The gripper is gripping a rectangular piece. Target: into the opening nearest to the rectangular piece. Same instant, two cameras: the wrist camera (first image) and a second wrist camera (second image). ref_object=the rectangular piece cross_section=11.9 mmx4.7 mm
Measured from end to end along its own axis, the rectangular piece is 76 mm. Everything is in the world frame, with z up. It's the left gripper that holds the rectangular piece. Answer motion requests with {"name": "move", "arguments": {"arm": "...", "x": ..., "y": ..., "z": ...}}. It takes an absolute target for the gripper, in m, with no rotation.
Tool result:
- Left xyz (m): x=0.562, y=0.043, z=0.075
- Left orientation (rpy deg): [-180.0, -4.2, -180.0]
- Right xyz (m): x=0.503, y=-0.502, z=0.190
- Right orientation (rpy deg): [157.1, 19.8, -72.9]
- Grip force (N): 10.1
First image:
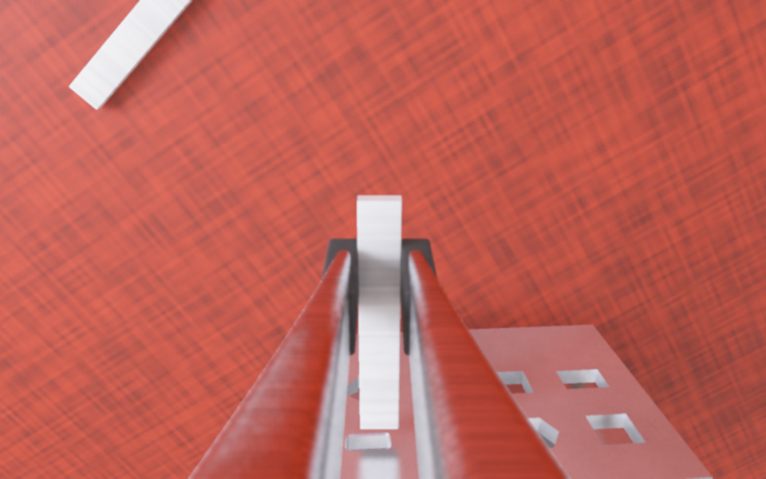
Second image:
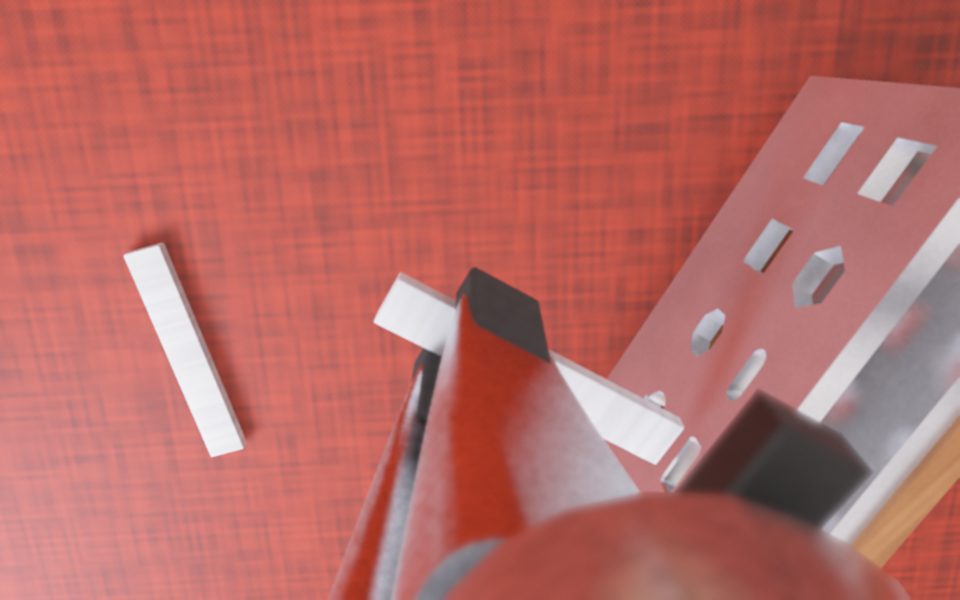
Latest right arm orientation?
[157.1, 19.8, -72.9]
